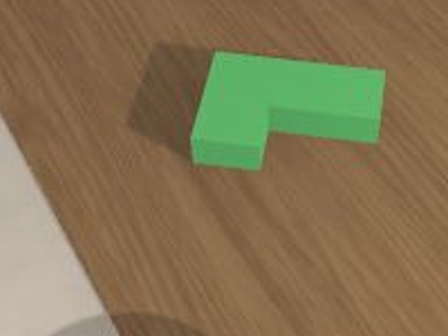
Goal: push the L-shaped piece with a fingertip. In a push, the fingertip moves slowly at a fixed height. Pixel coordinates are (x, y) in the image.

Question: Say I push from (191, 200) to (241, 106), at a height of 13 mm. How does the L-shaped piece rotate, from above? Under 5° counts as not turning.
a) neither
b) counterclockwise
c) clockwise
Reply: c
